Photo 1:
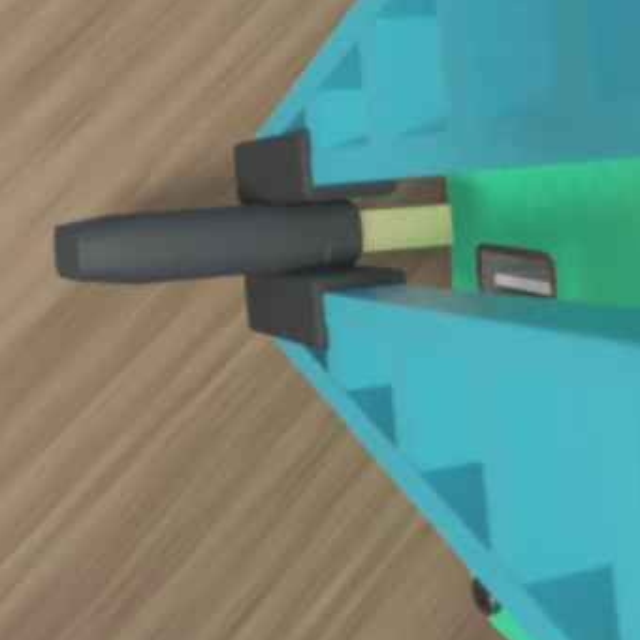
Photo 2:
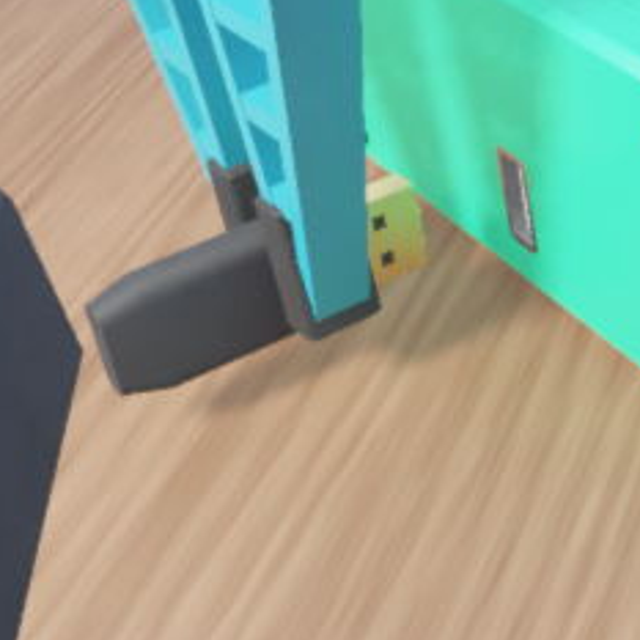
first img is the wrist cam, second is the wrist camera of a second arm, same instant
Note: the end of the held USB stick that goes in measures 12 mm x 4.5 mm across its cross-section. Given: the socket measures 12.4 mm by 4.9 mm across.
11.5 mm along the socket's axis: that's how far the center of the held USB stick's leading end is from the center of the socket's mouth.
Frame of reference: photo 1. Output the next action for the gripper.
Twist the held USB stick 4 degrees clockwise, as seen from its tail end. Move the held USB stick 7.2 mm toward the bottom of the picture. Then push it straight in.
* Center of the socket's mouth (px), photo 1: (514, 276)
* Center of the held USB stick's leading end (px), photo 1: (423, 224)
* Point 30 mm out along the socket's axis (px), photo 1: (284, 303)
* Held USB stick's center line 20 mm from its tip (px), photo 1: (265, 236)
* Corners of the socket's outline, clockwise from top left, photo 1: (480, 251), (548, 261), (551, 304), (483, 290)
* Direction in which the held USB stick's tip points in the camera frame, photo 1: [0.95, -0.04, 0.30]
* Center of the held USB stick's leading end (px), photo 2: (414, 217)
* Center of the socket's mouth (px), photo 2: (517, 200)
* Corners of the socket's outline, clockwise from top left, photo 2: (500, 152), (520, 166), (534, 248), (514, 233)
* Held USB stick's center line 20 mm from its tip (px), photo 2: (274, 277)
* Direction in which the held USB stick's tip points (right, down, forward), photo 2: [0.81, -0.37, 0.45]
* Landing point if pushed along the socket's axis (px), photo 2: (489, 184)
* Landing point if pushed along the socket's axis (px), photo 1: (506, 216)

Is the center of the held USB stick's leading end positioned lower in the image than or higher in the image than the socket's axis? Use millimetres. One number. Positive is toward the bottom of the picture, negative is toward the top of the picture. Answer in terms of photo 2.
-3.4

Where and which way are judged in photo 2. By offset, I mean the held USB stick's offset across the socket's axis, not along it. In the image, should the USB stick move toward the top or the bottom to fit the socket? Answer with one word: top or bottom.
bottom

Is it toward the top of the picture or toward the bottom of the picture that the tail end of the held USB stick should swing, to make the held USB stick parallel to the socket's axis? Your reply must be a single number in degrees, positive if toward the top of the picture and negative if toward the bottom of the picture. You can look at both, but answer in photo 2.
-1
